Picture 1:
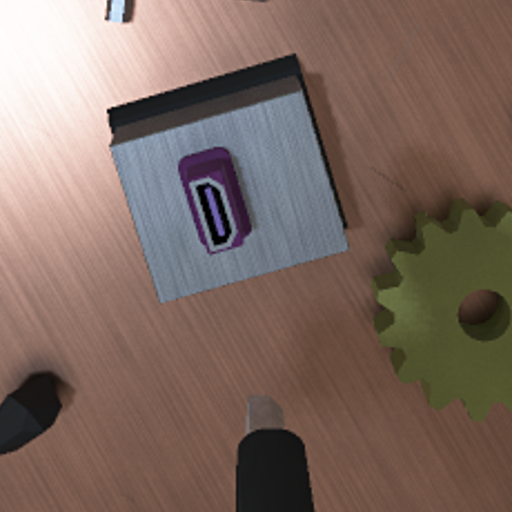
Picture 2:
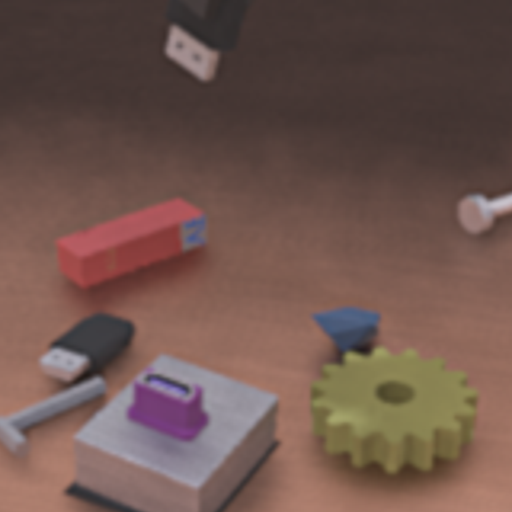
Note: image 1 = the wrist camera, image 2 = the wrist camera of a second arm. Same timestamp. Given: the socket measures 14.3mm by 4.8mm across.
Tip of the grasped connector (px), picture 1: (263, 439)
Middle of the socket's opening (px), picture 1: (215, 213)
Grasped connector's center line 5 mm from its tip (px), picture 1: (266, 470)
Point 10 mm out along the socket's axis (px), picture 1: (215, 229)
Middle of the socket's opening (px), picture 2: (168, 384)
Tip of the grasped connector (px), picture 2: (191, 65)
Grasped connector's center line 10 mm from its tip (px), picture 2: (200, 28)
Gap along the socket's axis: 90.6 mm
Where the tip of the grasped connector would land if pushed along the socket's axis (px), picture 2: (177, 372)
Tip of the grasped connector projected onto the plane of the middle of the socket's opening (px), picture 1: (240, 202)

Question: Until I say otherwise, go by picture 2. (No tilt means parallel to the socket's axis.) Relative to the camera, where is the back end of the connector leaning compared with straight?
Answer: Toward the camera

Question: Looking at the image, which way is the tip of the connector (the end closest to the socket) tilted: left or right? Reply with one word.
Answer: left

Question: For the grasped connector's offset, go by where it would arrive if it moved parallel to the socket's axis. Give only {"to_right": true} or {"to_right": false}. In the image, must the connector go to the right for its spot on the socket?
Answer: {"to_right": false}

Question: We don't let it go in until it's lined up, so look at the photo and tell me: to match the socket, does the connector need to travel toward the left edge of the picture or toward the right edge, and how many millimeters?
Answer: Toward the left edge, 2.5 mm

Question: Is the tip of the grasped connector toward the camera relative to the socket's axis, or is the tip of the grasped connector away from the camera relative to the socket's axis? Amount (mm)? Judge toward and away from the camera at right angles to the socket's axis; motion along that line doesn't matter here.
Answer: Away, 5.6 mm

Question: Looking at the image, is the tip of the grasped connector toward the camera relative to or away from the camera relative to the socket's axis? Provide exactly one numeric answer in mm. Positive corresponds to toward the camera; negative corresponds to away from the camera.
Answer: -5.6

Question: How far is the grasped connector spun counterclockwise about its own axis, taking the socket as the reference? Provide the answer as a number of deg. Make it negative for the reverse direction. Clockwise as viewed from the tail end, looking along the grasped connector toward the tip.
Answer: -17

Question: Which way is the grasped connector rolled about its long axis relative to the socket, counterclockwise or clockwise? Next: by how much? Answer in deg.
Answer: Clockwise, 17°

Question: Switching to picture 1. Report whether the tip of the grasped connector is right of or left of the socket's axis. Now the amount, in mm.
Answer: Right, 5.8 mm
